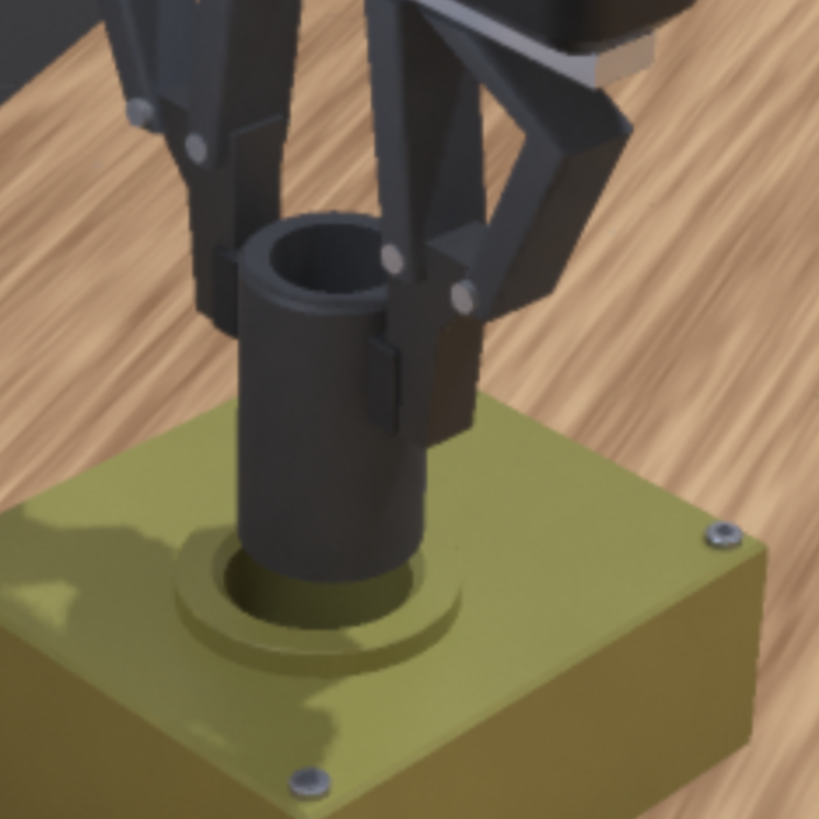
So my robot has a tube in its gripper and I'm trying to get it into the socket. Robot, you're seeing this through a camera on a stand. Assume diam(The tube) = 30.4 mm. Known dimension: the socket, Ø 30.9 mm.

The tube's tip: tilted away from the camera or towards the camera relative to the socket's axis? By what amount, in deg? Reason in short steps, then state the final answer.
Tip at (330, 527)
50 mm back along its center line: (336, 264)
If it were straight, that would be at (334, 259)
The difference has a component of 4.6 px towards the camera
At about 3.22 px/mm, that's 4.6 / 3.22 = 1.4 mm
Its top leans asin(1.4 / 50) = 2° that way, so its tip points away from the camera
Answer: away, 2°
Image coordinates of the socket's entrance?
(319, 567)
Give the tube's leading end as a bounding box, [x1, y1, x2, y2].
[237, 474, 424, 583]
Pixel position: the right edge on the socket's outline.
(413, 568)
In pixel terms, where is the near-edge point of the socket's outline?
(318, 622)
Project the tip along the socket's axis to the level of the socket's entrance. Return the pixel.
(330, 561)
